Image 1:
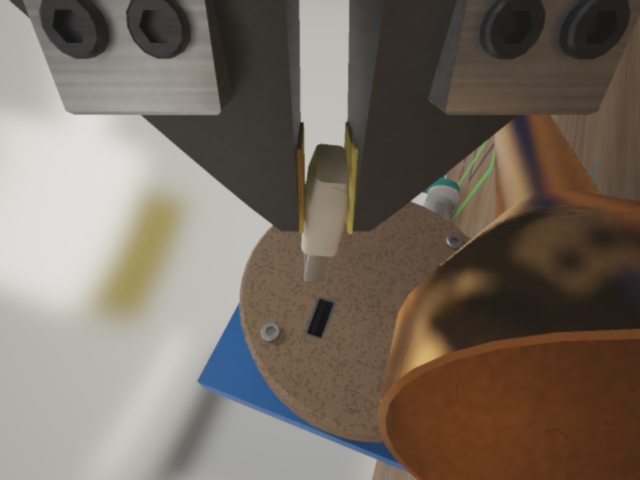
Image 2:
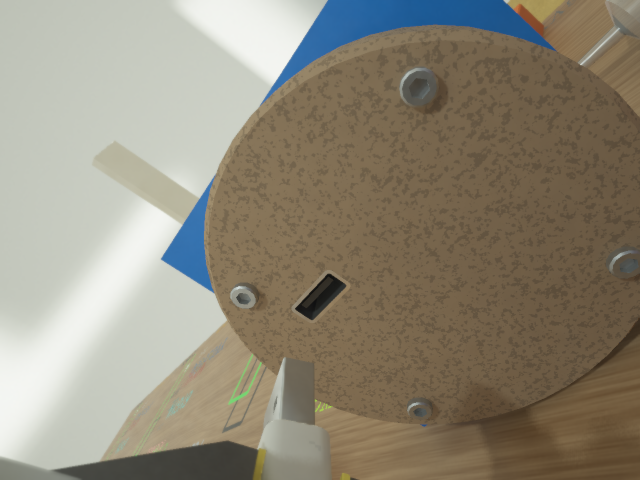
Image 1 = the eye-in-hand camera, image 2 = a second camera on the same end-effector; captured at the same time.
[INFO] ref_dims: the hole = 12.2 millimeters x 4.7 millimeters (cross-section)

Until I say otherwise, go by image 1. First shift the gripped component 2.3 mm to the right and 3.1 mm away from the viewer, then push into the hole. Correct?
No. That move goes the wrong way. Tilt the gripped component's rear end 6.9 degrees to the left and 5.2 degrees toward the viewer, pivoting on its tip. Roll it 19.9 degrees clockwise, as seen from its rear end. Move the gripped component 2.3 mm to the right and 3.1 mm toward the viewer. Then guide it straight in.
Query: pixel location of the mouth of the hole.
(320, 317)
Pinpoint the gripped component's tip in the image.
(312, 262)
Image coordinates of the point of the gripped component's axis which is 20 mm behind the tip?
(323, 204)
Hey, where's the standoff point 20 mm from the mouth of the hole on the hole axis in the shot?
(321, 287)
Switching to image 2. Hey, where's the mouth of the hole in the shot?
(320, 297)
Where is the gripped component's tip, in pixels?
(288, 389)
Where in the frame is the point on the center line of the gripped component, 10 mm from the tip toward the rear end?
(285, 449)
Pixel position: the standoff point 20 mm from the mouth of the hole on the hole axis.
(305, 369)
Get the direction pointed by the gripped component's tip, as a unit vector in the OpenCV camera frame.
[-0.02, -0.44, 0.90]
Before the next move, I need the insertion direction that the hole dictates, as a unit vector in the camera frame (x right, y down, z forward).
[0.12, -0.48, 0.87]
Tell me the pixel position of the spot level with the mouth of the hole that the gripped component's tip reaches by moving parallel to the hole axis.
(313, 282)
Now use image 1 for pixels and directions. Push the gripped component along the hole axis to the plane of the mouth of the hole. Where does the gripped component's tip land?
(313, 308)
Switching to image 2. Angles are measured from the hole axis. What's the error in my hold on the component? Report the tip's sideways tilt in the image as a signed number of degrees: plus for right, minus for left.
-7.5°
